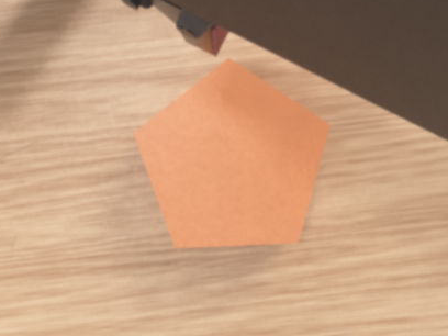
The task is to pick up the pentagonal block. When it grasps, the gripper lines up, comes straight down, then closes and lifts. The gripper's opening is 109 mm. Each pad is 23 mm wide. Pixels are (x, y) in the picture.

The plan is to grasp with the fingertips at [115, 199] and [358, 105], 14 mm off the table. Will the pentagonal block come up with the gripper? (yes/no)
yes
